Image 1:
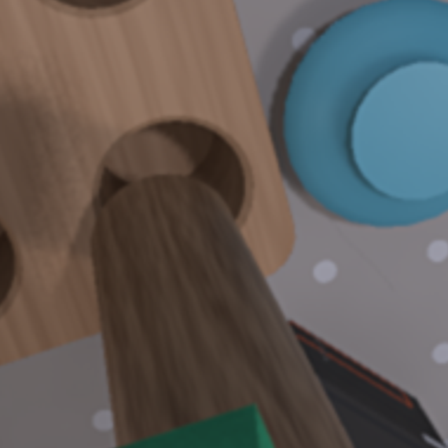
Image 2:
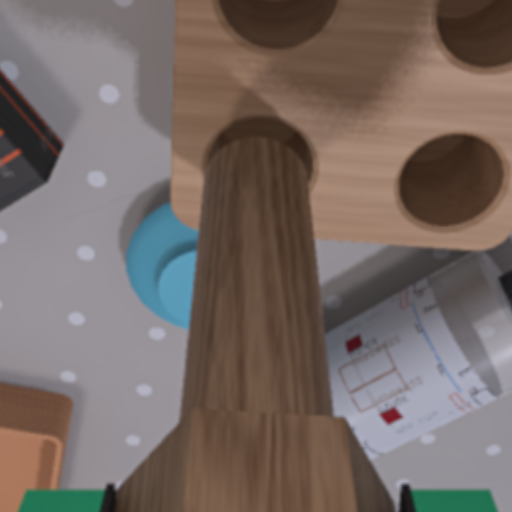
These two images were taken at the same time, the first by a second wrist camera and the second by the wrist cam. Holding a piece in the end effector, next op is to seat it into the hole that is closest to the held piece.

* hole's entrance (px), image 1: (174, 193)
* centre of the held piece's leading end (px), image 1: (164, 242)
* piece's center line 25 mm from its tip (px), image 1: (181, 298)
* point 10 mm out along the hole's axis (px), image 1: (179, 210)
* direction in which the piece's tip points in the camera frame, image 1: [-0.19, -0.26, 0.95]
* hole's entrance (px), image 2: (260, 169)
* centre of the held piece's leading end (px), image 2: (255, 184)
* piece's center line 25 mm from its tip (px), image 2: (256, 231)
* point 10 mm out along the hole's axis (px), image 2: (260, 184)
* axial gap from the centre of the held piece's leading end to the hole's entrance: 19.2 mm
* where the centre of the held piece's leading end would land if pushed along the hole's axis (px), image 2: (255, 154)
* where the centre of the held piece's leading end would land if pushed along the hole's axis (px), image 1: (155, 207)

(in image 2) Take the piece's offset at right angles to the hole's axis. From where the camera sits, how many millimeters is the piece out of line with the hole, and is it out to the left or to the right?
1.4 mm, to the left

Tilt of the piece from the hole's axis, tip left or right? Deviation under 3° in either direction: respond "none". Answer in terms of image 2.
none

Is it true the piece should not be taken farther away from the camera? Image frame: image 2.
No

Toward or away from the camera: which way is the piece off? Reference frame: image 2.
Toward the camera

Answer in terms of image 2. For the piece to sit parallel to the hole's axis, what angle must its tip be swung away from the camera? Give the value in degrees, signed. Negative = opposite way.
+1

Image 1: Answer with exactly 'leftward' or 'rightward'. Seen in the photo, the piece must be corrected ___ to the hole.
rightward

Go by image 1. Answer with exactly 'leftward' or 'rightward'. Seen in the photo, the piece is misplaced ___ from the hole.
leftward
